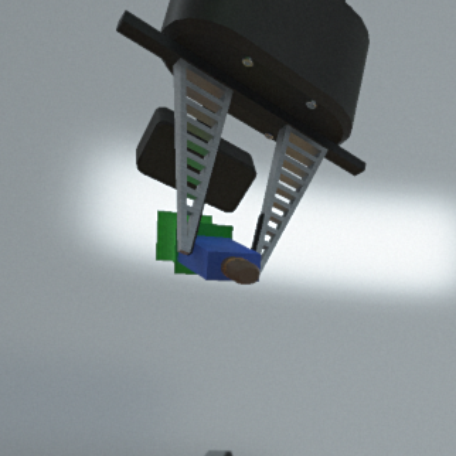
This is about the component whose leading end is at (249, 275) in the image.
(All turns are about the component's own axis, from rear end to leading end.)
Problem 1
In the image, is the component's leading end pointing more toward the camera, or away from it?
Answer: Toward
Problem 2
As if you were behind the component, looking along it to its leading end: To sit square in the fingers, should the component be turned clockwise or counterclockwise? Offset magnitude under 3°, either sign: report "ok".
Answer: Counterclockwise
